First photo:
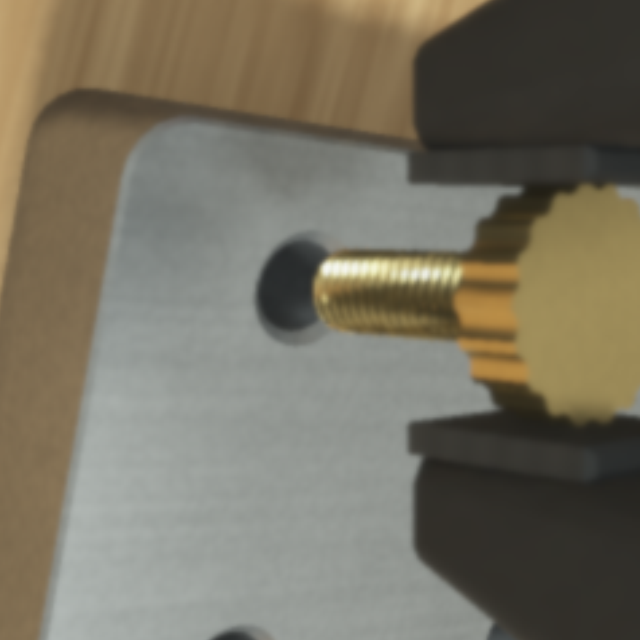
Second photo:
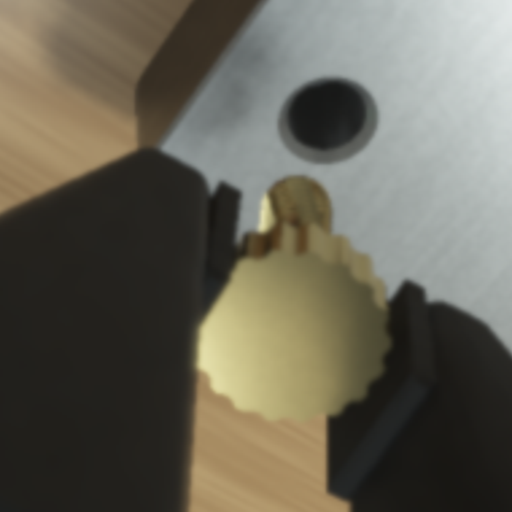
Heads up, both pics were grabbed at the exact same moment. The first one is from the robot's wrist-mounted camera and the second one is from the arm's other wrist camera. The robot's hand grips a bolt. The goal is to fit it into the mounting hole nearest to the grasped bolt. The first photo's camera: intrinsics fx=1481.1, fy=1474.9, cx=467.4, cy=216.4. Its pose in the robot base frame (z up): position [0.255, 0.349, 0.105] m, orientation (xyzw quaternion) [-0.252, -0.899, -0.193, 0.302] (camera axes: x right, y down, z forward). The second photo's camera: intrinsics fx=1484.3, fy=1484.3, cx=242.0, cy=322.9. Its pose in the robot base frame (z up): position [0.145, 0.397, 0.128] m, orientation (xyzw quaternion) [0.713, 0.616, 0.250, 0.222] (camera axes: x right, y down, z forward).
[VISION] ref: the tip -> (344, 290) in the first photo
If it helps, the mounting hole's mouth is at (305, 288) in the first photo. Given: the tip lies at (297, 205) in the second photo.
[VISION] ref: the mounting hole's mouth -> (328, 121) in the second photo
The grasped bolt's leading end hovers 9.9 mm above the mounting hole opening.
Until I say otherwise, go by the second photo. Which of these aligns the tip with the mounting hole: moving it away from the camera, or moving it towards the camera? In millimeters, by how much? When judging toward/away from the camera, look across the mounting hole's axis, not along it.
towards, 1 mm

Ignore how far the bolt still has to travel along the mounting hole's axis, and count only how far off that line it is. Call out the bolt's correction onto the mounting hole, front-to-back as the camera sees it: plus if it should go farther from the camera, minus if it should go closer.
-1 mm

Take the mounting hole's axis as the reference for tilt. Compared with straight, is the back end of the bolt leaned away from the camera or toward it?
Toward the camera

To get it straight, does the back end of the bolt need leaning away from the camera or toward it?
Away from the camera

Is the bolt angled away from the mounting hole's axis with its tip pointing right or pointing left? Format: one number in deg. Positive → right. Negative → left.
+6

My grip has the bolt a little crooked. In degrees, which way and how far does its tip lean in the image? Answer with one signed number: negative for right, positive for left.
-6°
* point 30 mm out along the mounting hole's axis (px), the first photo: (579, 401)
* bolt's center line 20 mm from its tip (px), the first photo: (560, 302)
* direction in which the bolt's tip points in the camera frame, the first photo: [-0.71, 0.00, 0.71]
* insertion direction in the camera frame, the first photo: [-0.64, -0.20, 0.74]
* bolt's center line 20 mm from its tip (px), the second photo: (291, 320)
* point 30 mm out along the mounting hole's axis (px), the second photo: (380, 331)
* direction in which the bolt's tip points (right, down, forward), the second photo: [0.05, -0.49, 0.87]
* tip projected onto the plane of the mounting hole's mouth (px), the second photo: (285, 143)
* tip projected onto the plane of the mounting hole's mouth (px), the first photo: (267, 259)

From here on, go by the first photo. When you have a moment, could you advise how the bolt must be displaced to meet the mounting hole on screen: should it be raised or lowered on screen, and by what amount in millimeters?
Lowered, 1 mm

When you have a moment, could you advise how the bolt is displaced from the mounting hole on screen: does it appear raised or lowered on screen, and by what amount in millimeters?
Raised, 1 mm
